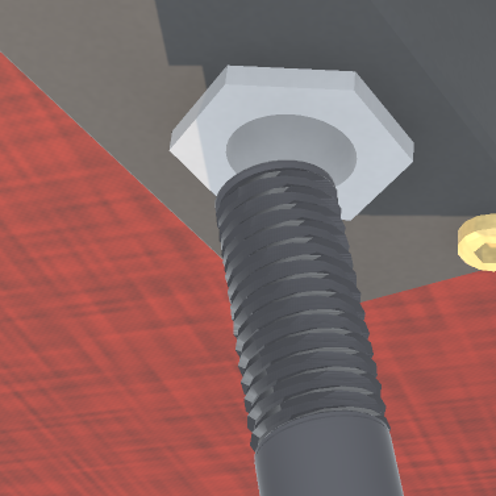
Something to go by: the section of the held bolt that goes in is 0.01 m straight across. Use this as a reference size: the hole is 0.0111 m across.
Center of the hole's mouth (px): (291, 156)
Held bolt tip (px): (275, 195)
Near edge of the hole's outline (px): (295, 114)
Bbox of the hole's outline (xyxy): [226, 114, 356, 195]
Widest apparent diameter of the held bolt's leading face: 122 px
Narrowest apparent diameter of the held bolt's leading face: 71 px
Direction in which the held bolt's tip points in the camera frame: [-0.21, -0.77, 0.60]
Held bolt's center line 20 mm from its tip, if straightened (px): (252, 421)
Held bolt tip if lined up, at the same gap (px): (284, 234)

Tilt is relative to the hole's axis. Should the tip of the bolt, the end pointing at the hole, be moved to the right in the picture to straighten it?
Yes

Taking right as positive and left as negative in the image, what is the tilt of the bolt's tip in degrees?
-13.1°

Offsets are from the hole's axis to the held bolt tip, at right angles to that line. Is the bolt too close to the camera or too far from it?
Too close

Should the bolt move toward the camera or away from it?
away

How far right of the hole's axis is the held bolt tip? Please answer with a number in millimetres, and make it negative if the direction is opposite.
-1

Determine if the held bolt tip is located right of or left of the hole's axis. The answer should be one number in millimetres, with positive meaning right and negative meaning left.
-1
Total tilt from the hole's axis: 13.1°
